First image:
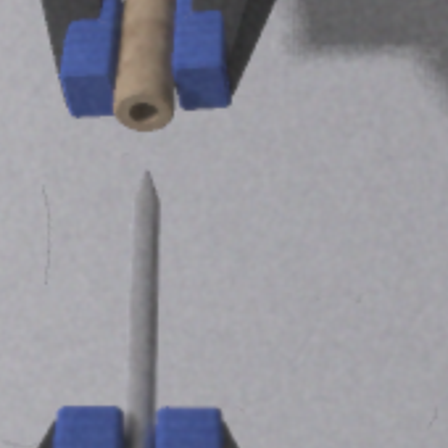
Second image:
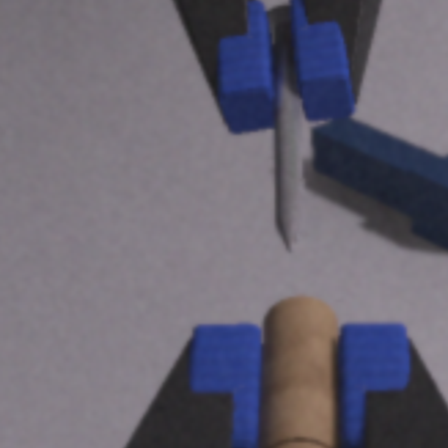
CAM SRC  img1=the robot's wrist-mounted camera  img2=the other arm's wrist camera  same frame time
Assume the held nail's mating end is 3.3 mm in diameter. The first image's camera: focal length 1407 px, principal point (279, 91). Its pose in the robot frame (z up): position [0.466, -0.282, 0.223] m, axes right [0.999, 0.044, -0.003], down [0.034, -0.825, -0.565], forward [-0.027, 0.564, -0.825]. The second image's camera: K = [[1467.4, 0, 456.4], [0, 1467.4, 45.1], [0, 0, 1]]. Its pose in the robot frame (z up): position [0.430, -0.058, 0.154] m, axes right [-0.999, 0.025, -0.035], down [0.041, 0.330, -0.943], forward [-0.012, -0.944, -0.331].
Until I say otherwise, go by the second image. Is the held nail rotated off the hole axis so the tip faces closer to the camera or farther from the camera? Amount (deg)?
Closer, 3°
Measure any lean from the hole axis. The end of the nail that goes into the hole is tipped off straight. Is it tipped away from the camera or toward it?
toward
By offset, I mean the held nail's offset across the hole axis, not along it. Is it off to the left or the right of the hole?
left
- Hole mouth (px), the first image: (143, 113)
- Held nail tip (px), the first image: (147, 170)
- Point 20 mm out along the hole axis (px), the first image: (133, 240)
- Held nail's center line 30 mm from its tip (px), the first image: (140, 399)
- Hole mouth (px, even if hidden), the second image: (300, 322)
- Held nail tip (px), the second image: (290, 250)
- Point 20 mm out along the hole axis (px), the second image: (301, 204)
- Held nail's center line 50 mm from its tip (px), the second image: (285, 41)
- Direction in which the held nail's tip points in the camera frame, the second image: [0.11, 0.45, -0.89]
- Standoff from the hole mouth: 10 mm
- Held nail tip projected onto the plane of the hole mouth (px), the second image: (288, 315)
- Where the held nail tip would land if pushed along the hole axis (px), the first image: (152, 107)
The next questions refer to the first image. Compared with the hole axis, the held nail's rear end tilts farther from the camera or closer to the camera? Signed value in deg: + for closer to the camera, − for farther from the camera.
-3
